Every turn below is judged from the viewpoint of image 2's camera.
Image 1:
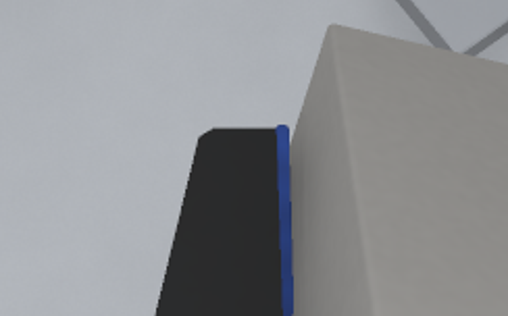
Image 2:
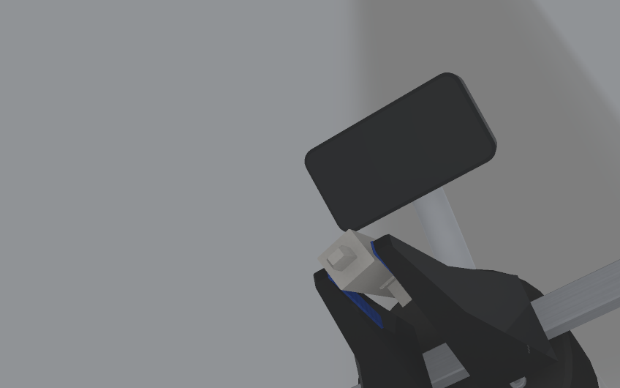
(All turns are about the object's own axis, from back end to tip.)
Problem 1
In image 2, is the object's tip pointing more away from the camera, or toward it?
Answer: toward
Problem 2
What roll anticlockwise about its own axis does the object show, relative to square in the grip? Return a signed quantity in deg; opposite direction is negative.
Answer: 14
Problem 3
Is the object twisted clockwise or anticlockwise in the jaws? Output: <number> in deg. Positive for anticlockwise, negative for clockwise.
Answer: 14
